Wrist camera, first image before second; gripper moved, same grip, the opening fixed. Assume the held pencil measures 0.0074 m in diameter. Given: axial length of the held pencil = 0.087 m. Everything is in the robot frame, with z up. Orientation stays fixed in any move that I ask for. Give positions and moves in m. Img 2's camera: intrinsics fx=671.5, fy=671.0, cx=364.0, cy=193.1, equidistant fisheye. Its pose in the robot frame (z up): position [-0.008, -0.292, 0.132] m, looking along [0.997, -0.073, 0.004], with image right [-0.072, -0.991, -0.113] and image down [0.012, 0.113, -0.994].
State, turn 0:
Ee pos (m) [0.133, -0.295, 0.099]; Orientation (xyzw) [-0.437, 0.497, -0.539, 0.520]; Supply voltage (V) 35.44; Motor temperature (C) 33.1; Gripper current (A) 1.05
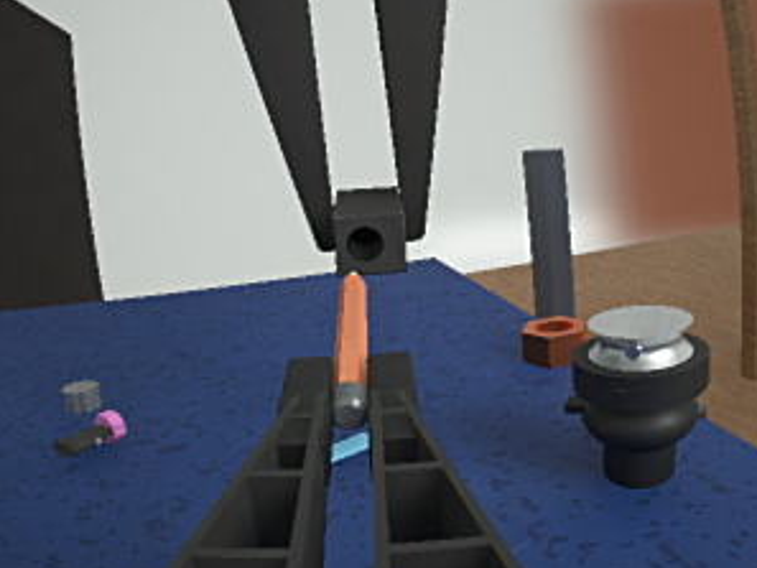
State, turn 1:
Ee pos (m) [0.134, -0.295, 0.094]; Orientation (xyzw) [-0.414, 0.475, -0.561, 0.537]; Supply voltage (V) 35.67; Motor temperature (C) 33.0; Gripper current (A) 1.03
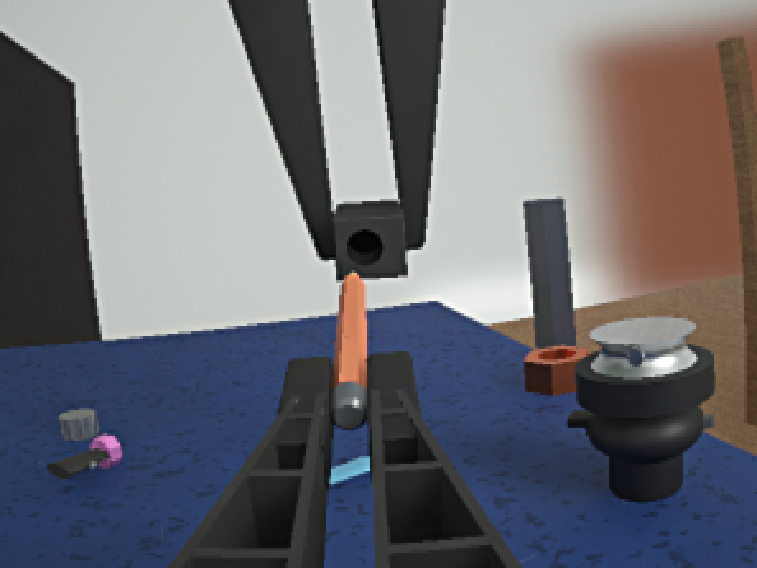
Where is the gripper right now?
[0.134, -0.295, 0.094]
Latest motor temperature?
33.0 C
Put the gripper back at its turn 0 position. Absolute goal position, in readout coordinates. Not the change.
[0.133, -0.295, 0.099]
